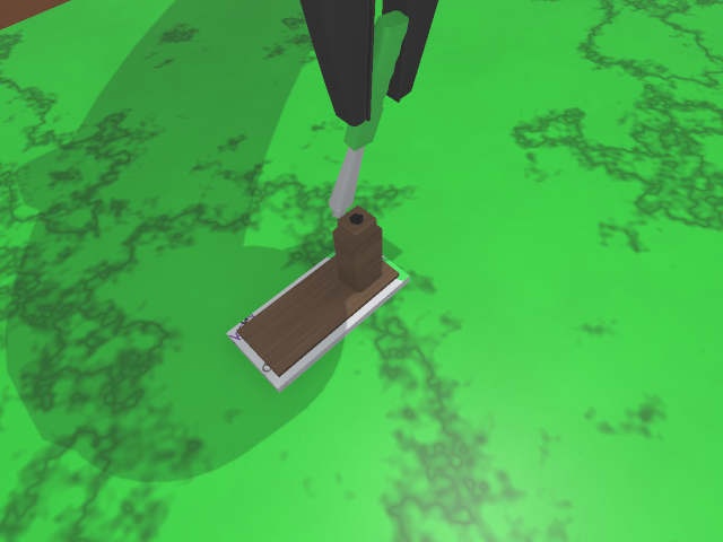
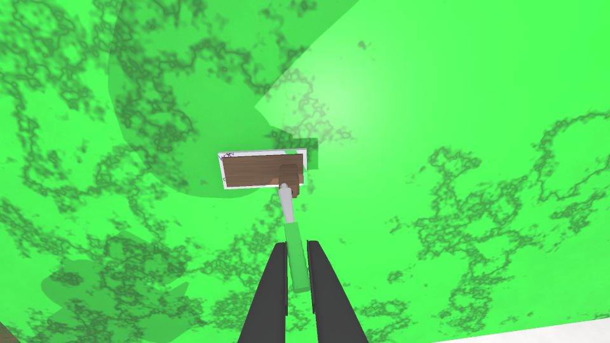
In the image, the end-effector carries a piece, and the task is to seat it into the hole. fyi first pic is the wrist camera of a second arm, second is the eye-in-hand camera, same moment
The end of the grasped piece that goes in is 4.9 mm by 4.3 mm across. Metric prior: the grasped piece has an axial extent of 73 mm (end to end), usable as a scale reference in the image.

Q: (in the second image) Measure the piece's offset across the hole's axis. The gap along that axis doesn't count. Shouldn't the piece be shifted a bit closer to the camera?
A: No
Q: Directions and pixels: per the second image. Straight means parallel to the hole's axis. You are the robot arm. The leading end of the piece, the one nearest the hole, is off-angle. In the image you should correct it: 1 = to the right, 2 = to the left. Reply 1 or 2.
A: 1
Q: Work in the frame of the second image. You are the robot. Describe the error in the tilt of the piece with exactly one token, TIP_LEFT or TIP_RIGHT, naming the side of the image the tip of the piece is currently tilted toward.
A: TIP_LEFT
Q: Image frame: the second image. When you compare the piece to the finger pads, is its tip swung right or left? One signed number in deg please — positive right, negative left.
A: -7
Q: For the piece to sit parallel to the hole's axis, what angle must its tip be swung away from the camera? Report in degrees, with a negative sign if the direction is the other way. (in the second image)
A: 13
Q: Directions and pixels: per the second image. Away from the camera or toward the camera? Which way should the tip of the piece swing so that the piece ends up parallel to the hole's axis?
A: away
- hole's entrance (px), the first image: (356, 219)
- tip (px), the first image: (337, 213)
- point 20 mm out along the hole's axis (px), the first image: (354, 176)
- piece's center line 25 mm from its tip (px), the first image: (351, 164)
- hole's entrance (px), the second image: (289, 192)
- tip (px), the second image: (283, 185)
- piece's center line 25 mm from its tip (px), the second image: (288, 212)
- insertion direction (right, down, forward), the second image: [-0.06, -0.42, 0.90]
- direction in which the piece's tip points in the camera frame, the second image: [-0.18, -0.61, 0.77]
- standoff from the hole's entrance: 1 mm
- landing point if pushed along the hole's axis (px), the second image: (283, 184)
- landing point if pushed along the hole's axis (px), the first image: (338, 215)
